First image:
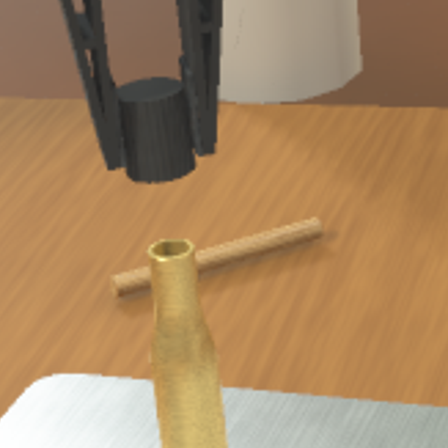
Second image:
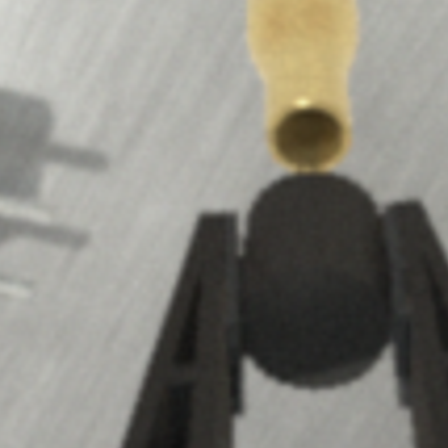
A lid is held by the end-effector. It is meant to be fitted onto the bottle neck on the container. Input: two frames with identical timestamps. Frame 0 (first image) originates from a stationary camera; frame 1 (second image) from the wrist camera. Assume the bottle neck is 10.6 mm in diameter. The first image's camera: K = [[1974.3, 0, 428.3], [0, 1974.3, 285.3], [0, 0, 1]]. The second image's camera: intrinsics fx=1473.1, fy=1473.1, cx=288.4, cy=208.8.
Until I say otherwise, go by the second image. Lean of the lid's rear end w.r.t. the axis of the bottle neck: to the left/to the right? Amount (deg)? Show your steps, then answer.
Leading end at (314, 229)
10 mm back along its center line: (314, 280)
If it were straight, that would be at (317, 282)
The difference has a component of 3.0 px to the left
At about 9.45 px/mm, that's 3.0 / 9.45 = 0.3 mm
Its rear end leans asin(0.3 / 10) = 2° that way, so its leading end points to the right
Answer: 2° left
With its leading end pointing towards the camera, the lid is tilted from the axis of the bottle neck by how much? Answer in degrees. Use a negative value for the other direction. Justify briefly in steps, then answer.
If it were straight, the lid would be seen about 35° from end-on
It's seen about 33° from end-on
Its rear end leans 35 - 33 = 2° nearer to the camera, so its leading end points further from the camera
Answer: -2
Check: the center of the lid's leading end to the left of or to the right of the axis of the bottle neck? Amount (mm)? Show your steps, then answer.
Leading end at (314, 229), bottle neck at (309, 138)
Gap along the axis ≈ 19.5 mm
Pushed straight on, it lands at (309, 139)
Its miss has a component of 0.4 px to the left
Scale that way ≈ 8.17 px/mm
Offset = 0.4 / 8.17 = 0.0 mm
Answer: 0.0 mm
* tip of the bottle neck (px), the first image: (170, 248)
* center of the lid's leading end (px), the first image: (161, 169)
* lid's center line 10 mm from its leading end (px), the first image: (154, 127)
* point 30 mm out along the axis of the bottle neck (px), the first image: (156, 125)
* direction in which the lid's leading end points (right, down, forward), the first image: [0.09, 0.90, 0.43]
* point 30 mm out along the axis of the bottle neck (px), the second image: (318, 284)
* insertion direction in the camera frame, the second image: [-0.02, -0.55, 0.83]
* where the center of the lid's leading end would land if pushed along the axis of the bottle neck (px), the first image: (170, 248)
